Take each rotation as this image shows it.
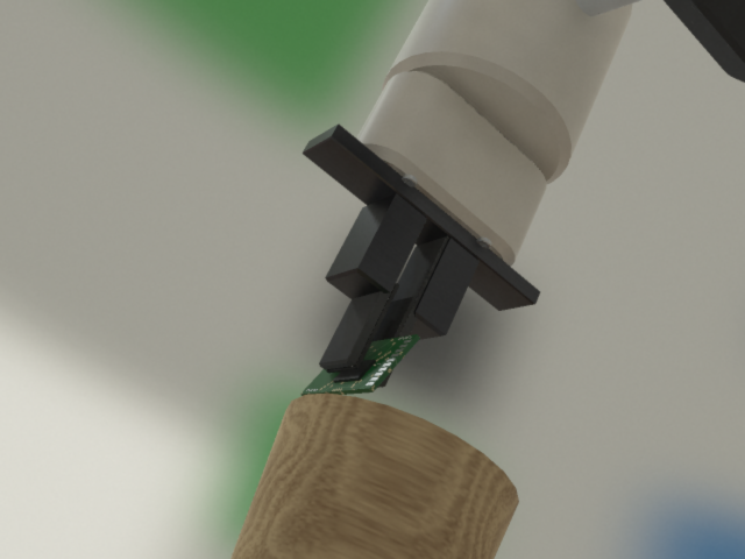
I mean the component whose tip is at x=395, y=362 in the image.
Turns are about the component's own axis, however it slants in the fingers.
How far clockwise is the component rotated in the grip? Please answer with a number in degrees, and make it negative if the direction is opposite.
+16

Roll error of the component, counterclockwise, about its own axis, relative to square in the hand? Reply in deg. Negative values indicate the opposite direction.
-16

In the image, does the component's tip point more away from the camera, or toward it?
Toward
